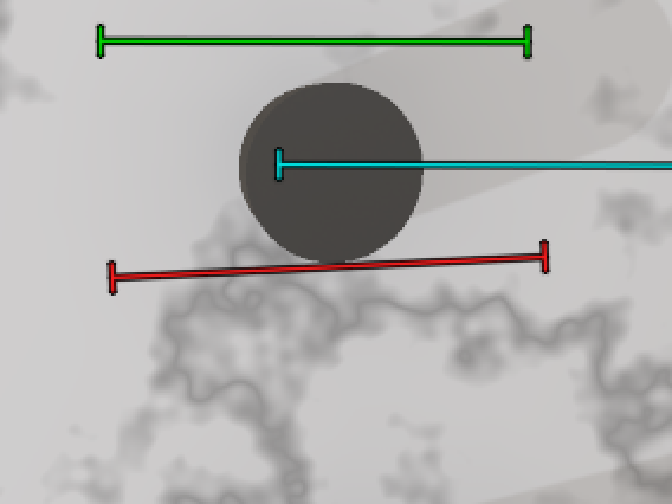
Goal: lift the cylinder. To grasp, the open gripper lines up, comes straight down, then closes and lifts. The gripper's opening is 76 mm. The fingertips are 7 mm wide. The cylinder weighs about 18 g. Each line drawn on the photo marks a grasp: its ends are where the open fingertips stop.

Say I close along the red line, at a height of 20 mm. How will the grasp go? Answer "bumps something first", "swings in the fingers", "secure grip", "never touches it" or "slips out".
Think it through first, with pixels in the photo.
Open fingertips: (112, 277) and (544, 256)
Way in: clear.
The fingers overlap it by 10 mm from their tips.
They meet a corner or a slope.
That's too steep for friction to hold.
Answer: slips out
